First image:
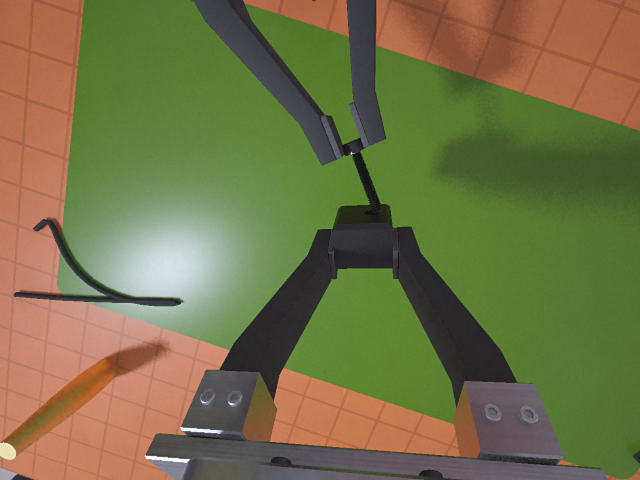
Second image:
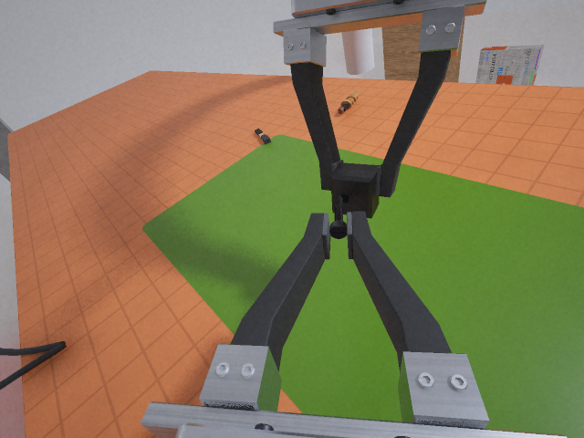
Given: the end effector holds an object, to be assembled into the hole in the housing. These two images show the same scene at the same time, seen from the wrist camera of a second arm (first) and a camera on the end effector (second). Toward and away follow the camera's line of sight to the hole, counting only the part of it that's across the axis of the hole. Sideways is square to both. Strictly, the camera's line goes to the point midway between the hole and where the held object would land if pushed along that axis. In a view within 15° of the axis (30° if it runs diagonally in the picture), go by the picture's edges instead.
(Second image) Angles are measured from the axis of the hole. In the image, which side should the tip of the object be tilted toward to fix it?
Right

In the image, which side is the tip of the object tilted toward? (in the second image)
Left

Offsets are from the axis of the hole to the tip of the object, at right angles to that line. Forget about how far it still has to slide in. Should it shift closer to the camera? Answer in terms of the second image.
Yes

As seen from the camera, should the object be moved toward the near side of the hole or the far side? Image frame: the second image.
near
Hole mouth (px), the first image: (371, 212)
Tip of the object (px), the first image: (377, 210)
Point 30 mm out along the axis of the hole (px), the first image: (368, 145)
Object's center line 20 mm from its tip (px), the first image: (362, 169)
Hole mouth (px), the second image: (344, 198)
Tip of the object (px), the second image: (339, 198)
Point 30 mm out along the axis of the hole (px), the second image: (326, 224)
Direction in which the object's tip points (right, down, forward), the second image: [0.11, -0.61, 0.78]
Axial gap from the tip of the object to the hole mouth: 0.9 mm
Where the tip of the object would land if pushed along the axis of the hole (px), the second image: (339, 197)
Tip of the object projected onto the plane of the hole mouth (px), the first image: (377, 212)

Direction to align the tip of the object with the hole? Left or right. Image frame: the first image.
Left

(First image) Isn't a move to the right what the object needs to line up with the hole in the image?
No
